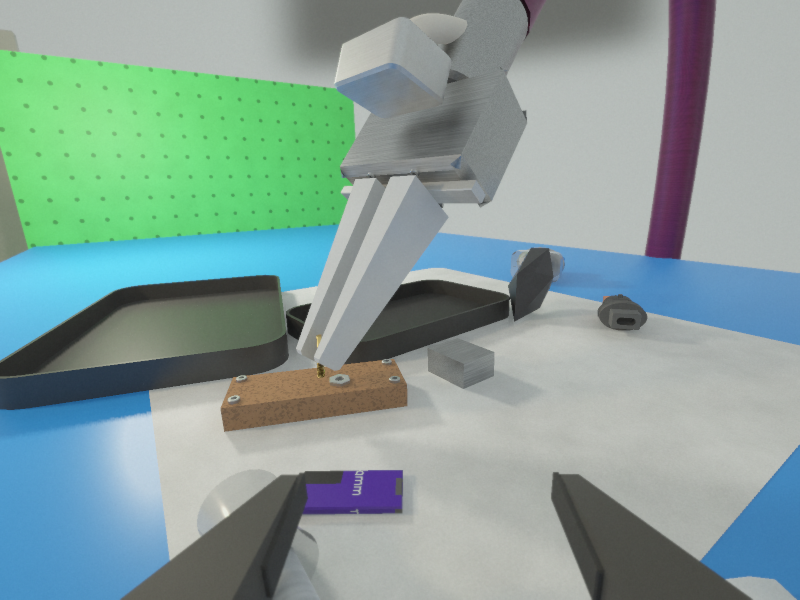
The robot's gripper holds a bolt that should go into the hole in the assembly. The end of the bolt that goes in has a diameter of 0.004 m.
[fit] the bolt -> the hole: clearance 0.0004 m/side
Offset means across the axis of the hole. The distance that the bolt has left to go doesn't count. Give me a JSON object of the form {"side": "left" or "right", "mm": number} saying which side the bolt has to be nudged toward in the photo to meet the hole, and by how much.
{"side": "right", "mm": 9}
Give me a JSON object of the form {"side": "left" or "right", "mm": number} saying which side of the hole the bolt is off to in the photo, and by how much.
{"side": "left", "mm": 9}
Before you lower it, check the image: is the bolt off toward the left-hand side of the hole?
Yes
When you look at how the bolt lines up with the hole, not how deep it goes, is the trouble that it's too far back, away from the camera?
No
